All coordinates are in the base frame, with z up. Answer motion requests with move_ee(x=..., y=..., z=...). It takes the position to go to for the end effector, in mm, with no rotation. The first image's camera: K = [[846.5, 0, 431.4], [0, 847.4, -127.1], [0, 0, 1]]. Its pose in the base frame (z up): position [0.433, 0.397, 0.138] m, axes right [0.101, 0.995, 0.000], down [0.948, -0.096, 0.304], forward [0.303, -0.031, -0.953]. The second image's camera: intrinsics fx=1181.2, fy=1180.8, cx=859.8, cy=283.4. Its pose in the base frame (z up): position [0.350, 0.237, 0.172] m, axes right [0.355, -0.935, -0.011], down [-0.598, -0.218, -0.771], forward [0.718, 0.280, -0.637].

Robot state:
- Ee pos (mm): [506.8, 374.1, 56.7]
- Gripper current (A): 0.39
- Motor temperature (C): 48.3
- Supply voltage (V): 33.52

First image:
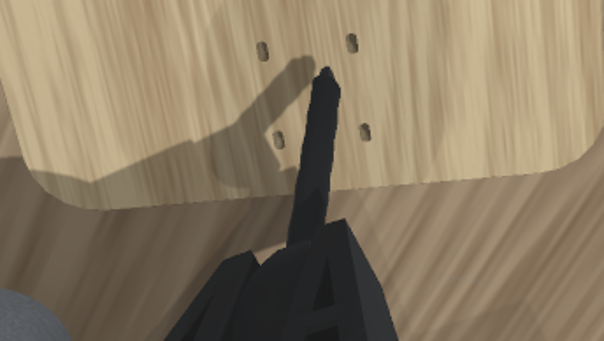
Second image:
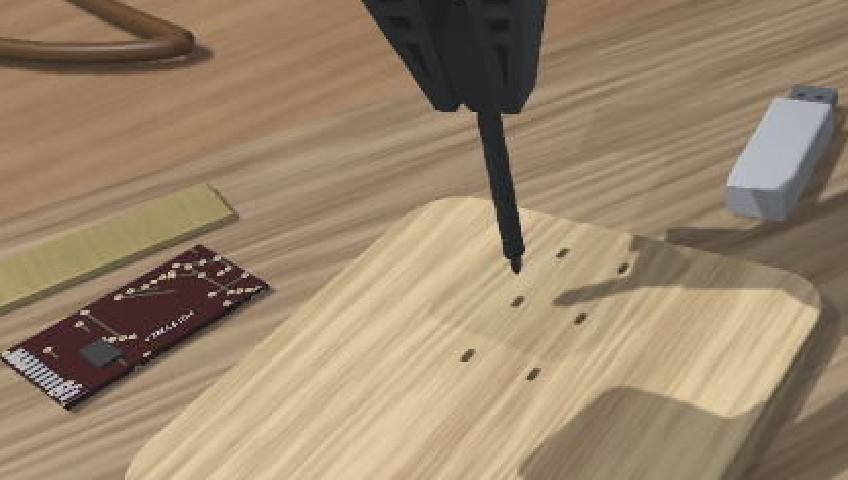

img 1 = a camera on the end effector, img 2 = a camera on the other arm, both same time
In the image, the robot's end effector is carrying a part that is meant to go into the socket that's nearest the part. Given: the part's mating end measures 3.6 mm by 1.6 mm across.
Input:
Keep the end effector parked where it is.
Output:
move_ee(x=506.8, y=374.1, z=56.7)

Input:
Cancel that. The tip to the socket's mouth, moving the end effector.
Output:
move_ee(x=507.6, y=376.9, z=46.7)

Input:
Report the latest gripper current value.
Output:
0.39 A
